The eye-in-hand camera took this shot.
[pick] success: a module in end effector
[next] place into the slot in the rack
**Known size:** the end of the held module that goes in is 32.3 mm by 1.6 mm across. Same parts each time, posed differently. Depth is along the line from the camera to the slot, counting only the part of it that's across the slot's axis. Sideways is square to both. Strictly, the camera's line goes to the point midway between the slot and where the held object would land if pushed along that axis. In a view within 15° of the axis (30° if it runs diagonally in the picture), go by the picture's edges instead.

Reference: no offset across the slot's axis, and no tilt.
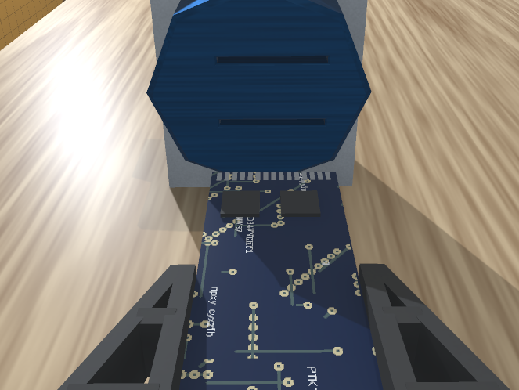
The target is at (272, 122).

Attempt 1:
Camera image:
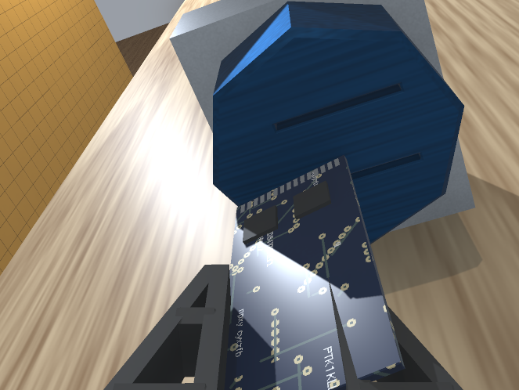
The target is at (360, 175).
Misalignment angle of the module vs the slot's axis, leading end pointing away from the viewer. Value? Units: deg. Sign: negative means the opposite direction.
+3
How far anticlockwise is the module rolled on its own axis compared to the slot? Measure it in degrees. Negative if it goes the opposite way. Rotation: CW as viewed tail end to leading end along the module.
+10
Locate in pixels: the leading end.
(290, 183)

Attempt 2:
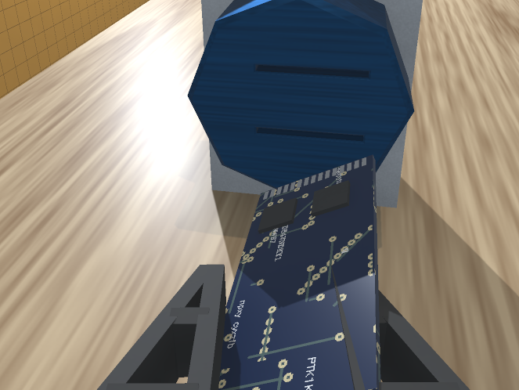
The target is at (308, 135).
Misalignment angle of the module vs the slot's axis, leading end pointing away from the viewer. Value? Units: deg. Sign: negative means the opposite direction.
0
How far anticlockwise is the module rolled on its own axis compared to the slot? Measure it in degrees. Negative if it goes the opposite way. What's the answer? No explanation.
+28
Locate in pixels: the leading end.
(315, 176)

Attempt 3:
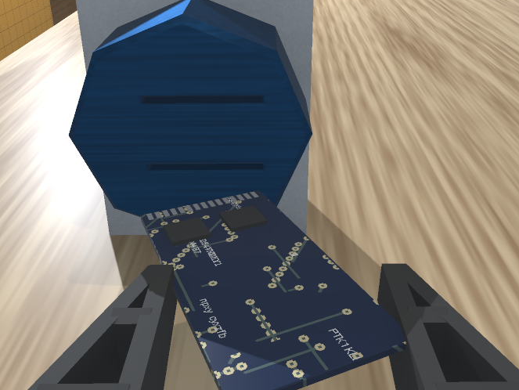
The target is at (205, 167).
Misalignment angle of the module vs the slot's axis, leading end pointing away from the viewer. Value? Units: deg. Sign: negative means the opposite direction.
+13
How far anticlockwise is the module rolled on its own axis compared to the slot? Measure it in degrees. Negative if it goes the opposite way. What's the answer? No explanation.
0
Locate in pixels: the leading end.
(202, 204)

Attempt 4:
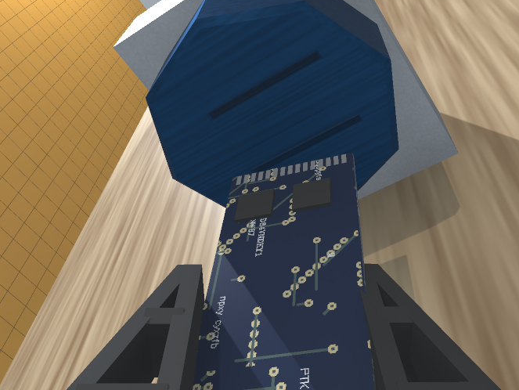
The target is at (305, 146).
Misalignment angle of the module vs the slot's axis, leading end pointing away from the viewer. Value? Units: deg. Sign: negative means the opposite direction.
-1
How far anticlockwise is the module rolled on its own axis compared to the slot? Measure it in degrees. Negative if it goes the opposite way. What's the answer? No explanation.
-16
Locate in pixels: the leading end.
(292, 167)

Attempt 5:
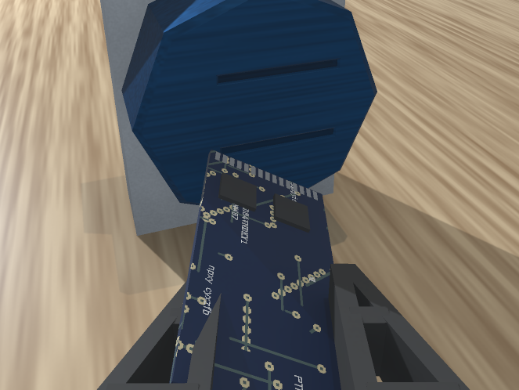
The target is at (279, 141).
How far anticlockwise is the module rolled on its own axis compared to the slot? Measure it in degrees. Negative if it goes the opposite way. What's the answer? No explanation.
-26
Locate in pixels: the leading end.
(266, 174)

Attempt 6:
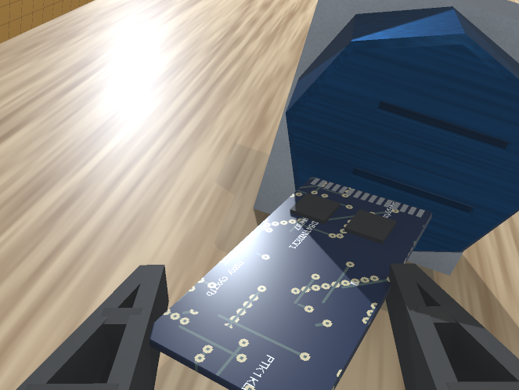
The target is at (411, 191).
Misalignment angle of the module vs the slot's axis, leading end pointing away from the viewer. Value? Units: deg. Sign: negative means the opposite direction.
+6
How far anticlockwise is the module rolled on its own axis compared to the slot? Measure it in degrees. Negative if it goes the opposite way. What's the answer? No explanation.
+15
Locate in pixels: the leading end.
(368, 195)

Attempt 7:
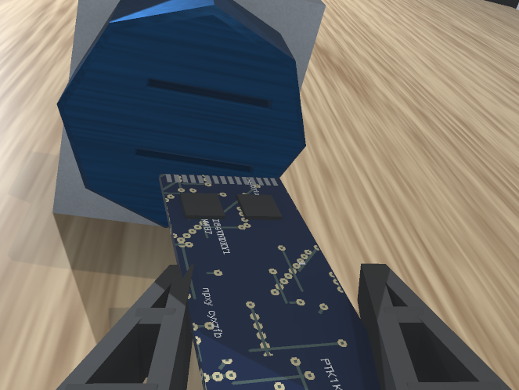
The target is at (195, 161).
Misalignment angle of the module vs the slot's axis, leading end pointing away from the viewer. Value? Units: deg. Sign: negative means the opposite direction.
-2
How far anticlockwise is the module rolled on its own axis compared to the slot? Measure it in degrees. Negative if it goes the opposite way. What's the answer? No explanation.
+2
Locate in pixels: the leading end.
(221, 178)
